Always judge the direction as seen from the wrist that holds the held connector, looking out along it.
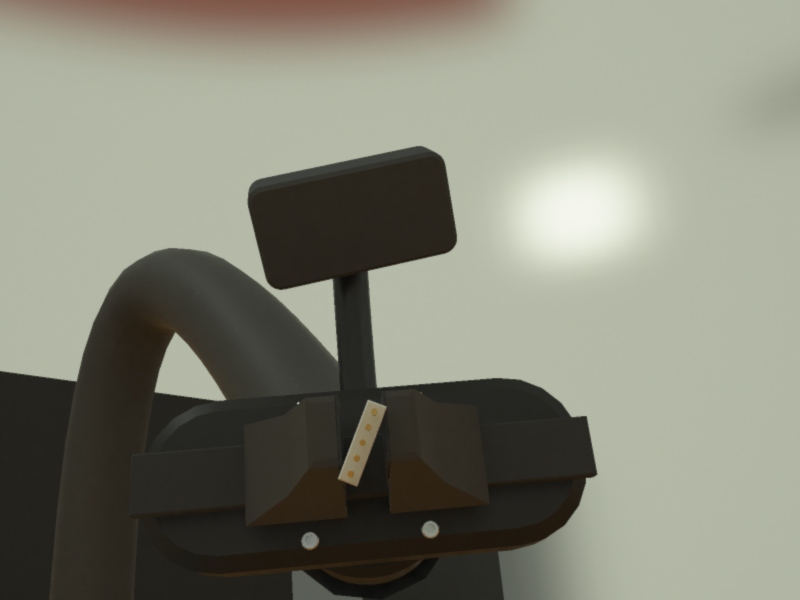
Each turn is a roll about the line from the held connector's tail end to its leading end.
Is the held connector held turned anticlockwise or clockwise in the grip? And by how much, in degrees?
Anticlockwise, 25 deg

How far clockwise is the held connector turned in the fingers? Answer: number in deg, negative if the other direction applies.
-25
